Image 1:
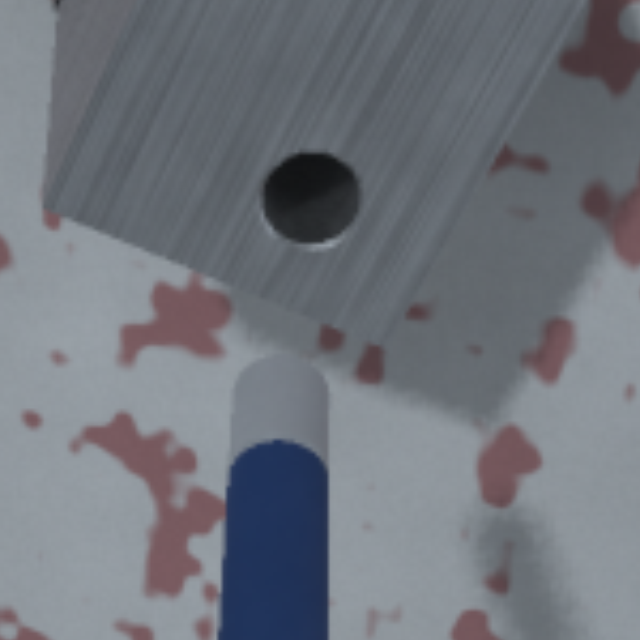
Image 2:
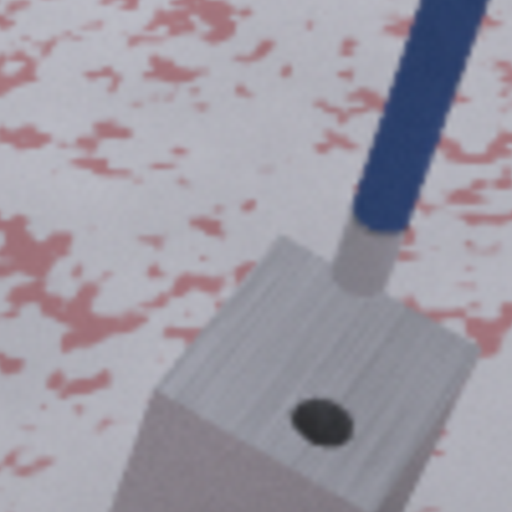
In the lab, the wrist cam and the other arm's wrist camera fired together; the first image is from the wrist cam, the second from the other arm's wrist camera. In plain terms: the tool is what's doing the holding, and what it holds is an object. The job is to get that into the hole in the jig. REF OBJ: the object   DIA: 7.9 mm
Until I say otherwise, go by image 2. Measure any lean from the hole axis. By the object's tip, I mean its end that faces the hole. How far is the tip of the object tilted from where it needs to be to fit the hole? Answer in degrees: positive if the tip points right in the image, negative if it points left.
+2.6°
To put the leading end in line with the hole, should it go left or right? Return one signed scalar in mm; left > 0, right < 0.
-3.3
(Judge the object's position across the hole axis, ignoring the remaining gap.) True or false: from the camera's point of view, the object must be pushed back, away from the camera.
True
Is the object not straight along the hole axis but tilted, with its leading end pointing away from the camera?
Yes
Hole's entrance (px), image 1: (311, 201)
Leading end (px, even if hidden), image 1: (281, 390)
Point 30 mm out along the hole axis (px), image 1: (328, 373)
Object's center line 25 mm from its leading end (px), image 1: (275, 575)
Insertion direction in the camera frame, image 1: [-0.01, -0.66, 0.75]
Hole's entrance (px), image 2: (323, 420)
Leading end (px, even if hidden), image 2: (357, 279)
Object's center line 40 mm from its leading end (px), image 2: (434, 59)
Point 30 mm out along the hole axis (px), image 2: (385, 276)
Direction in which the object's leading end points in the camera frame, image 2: [-0.27, 0.70, 0.67]
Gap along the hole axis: 30.0 mm
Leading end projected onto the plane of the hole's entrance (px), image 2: (296, 423)
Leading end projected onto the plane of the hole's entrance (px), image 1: (269, 217)
